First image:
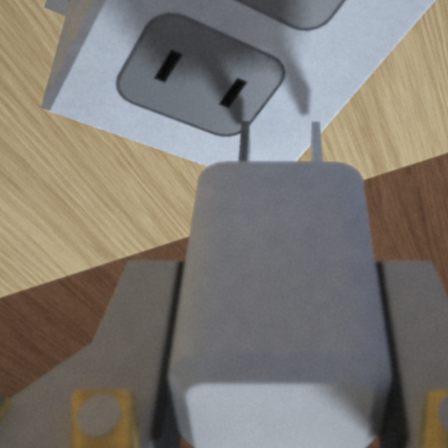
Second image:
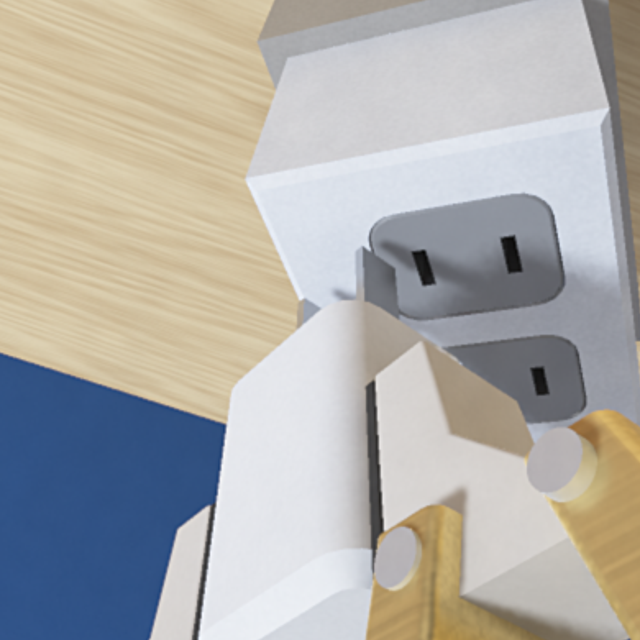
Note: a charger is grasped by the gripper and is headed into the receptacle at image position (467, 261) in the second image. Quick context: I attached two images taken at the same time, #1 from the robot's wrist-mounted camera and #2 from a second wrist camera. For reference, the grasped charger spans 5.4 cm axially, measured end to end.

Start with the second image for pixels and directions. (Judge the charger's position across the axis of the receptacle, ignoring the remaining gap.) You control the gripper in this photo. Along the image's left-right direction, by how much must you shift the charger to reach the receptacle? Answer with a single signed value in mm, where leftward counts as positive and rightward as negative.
-17 mm
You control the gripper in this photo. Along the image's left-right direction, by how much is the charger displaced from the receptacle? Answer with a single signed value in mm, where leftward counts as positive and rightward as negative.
+17 mm
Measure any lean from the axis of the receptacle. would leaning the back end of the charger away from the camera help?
yes
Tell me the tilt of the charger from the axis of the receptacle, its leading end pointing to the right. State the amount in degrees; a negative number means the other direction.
-7
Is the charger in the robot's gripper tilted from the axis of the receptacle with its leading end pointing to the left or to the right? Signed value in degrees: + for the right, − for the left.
-7
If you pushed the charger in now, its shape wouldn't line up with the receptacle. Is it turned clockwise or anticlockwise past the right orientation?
It's turned anticlockwise past it.
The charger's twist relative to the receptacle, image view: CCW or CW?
CCW
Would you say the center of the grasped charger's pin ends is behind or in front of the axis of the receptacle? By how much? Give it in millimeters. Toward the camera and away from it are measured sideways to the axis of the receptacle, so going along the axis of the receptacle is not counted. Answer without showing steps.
3 mm behind
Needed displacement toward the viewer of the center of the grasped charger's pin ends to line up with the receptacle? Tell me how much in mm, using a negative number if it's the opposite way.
3
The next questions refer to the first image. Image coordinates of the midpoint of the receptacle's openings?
[201, 80]
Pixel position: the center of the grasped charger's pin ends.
[280, 133]
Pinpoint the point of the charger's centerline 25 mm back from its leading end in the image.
[280, 235]
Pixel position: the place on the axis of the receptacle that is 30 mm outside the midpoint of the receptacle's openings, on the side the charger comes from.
[203, 212]
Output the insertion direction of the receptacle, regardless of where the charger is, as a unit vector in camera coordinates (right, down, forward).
[-0.11, -0.67, 0.73]
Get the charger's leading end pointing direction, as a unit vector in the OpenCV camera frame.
[0.00, -0.62, 0.78]
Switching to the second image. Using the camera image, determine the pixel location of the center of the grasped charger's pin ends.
[345, 284]
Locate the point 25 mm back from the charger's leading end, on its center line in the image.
[347, 417]
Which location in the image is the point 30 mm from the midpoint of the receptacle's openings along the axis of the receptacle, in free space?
[467, 429]
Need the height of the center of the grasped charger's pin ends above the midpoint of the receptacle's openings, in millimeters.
3
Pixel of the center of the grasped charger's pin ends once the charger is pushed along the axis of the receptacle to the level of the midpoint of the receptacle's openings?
[348, 269]
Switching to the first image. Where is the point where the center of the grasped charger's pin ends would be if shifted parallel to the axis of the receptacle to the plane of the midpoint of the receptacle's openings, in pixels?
[278, 121]
